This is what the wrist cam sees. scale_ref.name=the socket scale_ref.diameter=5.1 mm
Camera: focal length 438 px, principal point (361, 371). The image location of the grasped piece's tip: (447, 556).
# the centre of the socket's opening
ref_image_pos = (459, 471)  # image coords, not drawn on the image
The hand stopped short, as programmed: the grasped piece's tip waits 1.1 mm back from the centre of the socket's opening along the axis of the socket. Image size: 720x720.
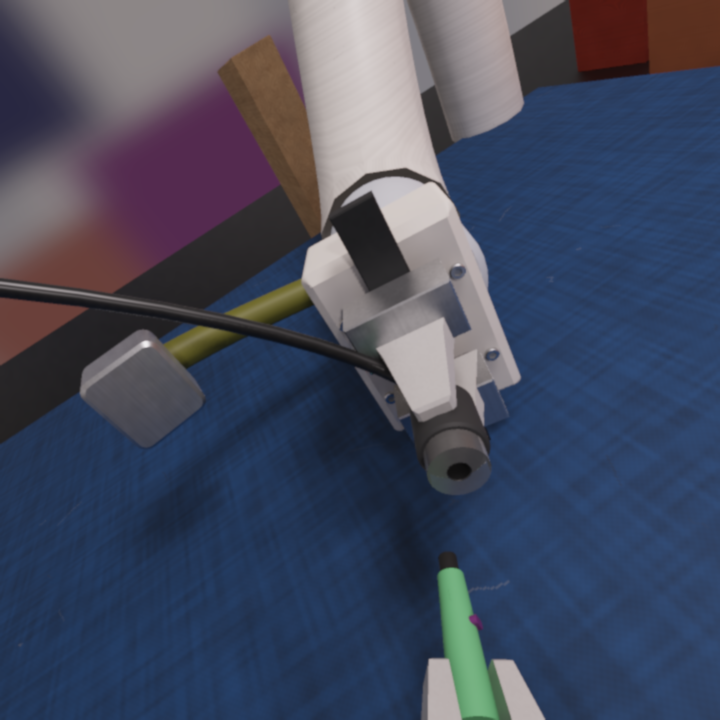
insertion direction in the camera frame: [-0.01, -0.51, 0.86]
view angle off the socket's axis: 45°
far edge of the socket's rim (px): (460, 480)
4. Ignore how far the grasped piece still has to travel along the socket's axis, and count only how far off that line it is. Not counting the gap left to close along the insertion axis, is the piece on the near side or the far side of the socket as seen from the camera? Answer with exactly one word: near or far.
far
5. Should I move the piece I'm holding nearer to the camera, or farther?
I should move it nearer.
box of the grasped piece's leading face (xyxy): [438, 550, 456, 562]
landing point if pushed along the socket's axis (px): (446, 552)
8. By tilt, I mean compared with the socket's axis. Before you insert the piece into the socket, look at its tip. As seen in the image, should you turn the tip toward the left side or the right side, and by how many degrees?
The left side, 2 degrees
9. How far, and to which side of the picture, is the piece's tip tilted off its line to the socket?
2° to the right
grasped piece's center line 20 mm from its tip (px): (461, 640)
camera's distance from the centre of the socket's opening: 10.2 cm
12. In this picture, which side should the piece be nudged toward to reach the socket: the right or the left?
It should be nudged toward the right.
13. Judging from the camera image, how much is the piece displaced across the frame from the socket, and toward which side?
7.2 mm toward the left
